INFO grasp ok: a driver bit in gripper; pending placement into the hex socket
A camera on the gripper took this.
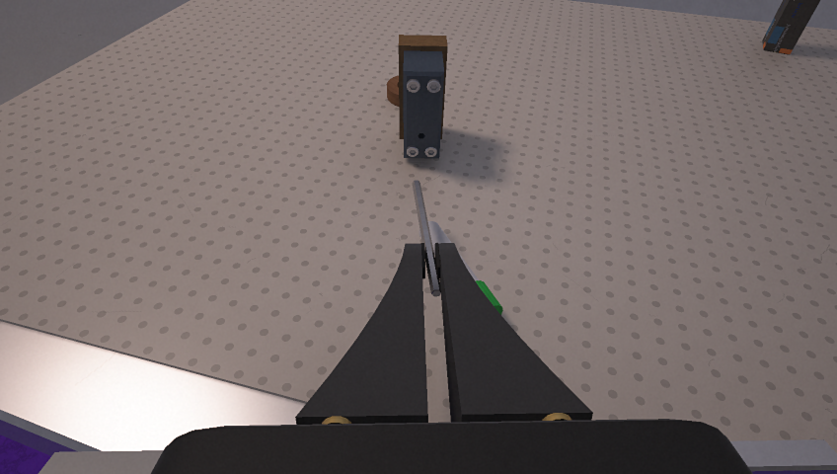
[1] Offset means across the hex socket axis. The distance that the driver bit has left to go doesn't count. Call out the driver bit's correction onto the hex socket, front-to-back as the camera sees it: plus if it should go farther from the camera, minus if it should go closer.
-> +6 mm
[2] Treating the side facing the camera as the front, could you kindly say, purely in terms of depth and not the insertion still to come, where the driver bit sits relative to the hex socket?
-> In front of it
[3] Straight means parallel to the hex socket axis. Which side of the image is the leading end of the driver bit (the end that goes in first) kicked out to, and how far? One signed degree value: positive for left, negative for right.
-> 6°
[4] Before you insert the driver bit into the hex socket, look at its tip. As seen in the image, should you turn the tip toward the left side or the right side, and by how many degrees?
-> The right side, 6 degrees
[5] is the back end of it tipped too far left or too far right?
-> right
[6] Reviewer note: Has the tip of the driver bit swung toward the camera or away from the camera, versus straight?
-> The tip has swung 5° away from the camera.
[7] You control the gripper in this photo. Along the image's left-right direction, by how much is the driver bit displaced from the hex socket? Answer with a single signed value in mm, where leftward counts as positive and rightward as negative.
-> +3 mm
